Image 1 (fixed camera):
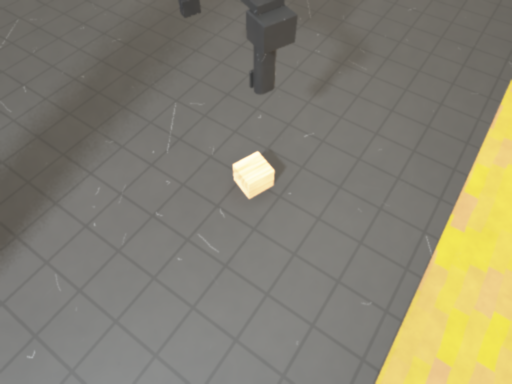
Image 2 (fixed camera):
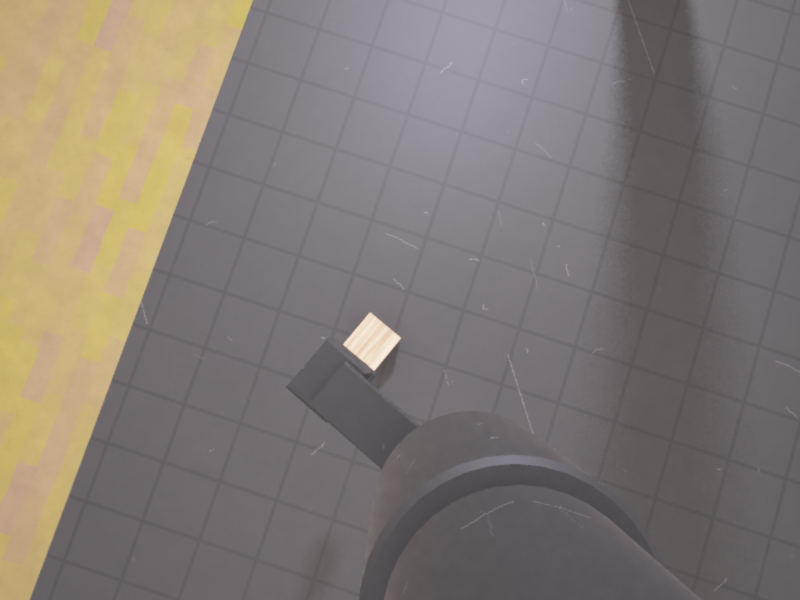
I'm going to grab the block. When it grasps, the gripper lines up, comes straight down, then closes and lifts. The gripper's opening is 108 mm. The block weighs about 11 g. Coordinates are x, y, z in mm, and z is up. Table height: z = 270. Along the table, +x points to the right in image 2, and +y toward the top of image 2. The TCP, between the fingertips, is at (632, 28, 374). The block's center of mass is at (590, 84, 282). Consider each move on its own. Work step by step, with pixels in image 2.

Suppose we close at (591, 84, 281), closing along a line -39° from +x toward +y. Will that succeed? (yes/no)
Open fingertips: (315, 291) and (435, 390)
Their height above the table: 11 mm
Way in: clear.
The fingers overlap it by 14 mm from their tips.
Width at the pads: 26 mm
Once gripped, the pads press on it head-on.
Weight: about 11 g
Center of mass: (373, 341), 1 mm horizontally from the middle of where it's gripped
The pads can hold that.
Answer: yes

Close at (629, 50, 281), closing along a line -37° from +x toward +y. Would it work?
Open fingertips: (367, 342) and (491, 438)
Their height above the table: 11 mm
Way in: a finger hits the block at (370, 336).
Answer: No.

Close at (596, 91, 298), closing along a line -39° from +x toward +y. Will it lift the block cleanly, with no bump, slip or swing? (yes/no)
Open fingertips: (318, 278) and (444, 381)
Their height above the table: 28 mm
Way in: clear.
Between the pads: nothing. They close 4 mm short of it.
Answer: no

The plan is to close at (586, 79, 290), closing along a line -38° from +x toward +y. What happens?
Open fingertips: (305, 298) and (429, 397)
Their height above the table: 20 mm
Way in: clear.
The fingers overlap it by 4 mm from their tips.
Width at the pads: 26 mm
Once gripped, the pads press on it head-on.
Weight: about 11 g
Center of mass: (373, 341), 6 mm horizontally from the middle of where it's gripped
The pads can hold that.
Answer: It's held firmly, and lifts cleanly.

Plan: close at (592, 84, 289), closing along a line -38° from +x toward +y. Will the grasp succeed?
Open fingertips: (314, 292) and (437, 391)
Their height above the table: 19 mm
Way in: clear.
The fingers overlap it by 5 mm from their tips.
Width at the pads: 26 mm
Once gripped, the pads press on it head-on.
Weight: about 11 g
Center of mass: (373, 341), 1 mm horizontally from the middle of where it's gripped
The pads can hold that.
Answer: Yes.
